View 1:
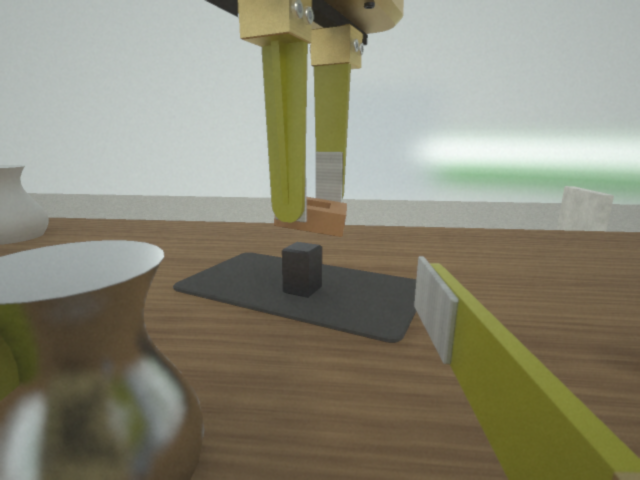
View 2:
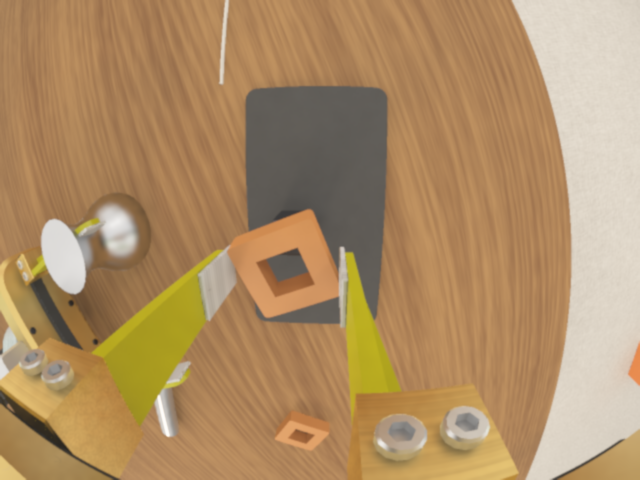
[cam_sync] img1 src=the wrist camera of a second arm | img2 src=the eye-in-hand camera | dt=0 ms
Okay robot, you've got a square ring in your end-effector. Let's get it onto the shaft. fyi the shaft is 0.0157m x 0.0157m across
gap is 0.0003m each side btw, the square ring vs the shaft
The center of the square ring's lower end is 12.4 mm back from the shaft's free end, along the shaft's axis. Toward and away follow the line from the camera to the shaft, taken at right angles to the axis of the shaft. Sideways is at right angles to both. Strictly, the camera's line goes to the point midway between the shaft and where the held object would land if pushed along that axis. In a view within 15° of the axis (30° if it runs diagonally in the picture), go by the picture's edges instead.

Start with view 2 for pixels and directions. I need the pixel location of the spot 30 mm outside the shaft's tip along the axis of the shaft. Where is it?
[277, 264]
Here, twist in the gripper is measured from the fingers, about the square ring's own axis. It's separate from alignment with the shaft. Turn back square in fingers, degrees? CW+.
+20.8°
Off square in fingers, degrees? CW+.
-20.8°
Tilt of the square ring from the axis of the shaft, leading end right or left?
left
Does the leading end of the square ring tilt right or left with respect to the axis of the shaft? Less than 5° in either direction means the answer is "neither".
left
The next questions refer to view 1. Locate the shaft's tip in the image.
[302, 246]
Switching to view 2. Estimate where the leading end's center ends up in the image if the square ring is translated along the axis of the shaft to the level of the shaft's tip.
[292, 249]
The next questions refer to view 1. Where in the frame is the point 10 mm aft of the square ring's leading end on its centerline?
[314, 204]
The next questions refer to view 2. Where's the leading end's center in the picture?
[288, 259]
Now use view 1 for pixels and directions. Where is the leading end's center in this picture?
[311, 223]
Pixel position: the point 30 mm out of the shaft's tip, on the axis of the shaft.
[301, 188]
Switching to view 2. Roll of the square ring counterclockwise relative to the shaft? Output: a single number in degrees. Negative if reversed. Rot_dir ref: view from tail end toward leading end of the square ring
+21.0
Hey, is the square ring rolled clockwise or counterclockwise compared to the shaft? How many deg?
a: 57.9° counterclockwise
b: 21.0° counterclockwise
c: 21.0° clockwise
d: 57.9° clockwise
b
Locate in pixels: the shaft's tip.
[290, 238]
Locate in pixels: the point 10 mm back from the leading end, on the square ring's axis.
[285, 272]
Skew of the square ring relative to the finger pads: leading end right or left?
left
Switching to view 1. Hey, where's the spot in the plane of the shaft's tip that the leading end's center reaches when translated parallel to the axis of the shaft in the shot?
[311, 247]
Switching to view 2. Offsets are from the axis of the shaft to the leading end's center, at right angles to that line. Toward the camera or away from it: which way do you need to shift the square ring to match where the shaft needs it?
Toward
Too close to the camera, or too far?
Too far.
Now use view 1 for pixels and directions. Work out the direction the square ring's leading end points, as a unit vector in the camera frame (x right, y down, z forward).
[-0.15, 0.95, 0.27]
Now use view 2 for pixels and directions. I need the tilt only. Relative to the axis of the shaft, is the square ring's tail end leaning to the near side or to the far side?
far side
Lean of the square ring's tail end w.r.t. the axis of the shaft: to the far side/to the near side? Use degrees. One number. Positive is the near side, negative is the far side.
-5.7
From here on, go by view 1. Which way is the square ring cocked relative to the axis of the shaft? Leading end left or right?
left
